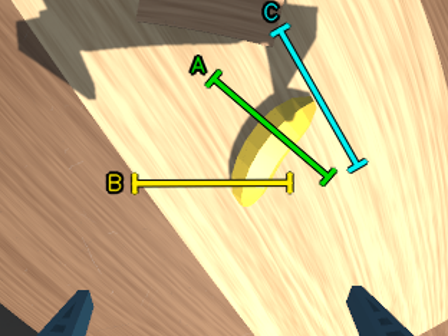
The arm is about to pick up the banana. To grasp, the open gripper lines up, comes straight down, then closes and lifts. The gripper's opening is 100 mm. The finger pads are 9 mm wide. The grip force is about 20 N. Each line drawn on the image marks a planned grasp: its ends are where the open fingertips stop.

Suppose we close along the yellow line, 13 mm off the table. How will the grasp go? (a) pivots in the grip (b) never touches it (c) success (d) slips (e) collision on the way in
d
